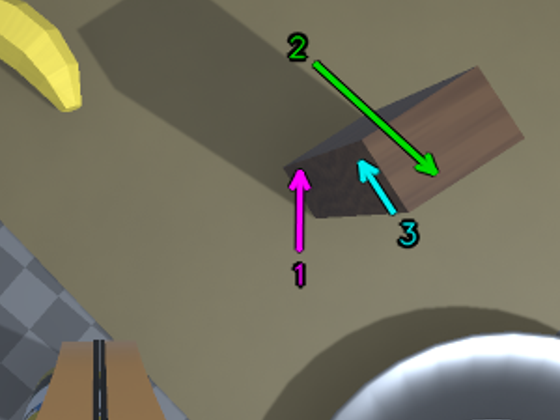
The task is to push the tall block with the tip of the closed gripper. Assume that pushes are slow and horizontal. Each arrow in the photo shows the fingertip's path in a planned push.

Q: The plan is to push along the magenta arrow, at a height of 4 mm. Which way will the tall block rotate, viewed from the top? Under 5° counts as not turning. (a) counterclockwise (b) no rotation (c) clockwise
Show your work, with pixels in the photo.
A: The push goes from [299, 249] to [300, 172].
In the photo, it goes mostly up.
The center of mass is at [382, 155]. Projected to the push's height, it's at [343, 166].
The push's line passes left of the center of mass.
Pushing up, left of the center of mass, turns it clockwise.
Answer: c
